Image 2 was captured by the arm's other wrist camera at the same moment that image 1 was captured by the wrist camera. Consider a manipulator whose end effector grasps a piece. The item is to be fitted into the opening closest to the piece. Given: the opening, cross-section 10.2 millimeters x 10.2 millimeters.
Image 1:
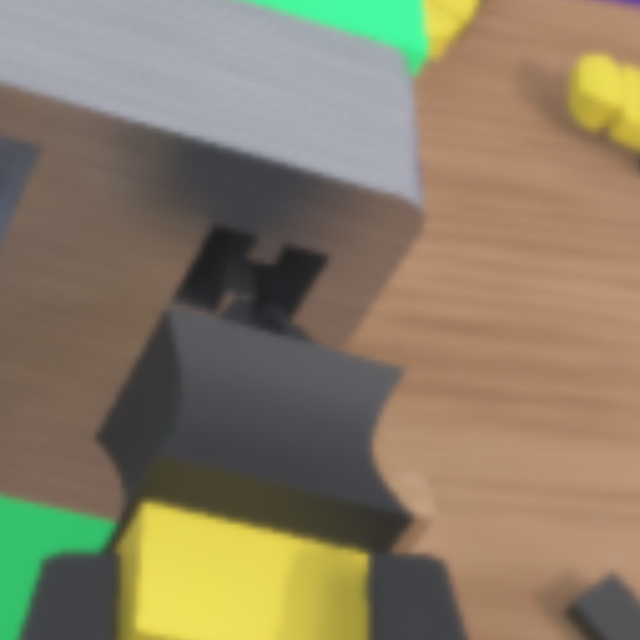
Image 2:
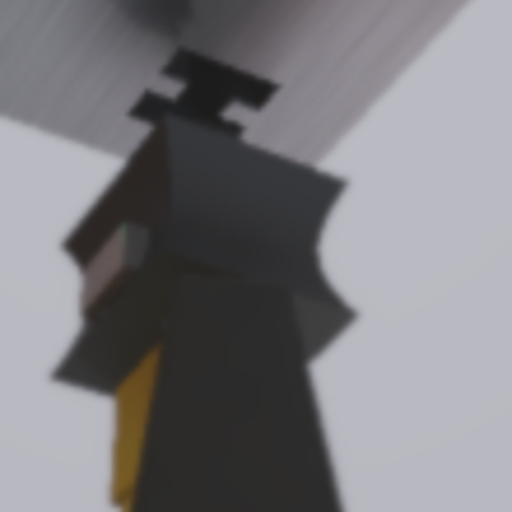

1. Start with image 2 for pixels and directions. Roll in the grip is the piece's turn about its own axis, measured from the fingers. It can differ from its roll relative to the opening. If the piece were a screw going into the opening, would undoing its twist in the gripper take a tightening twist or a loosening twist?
It would take a loosening twist of 21.0 degrees.
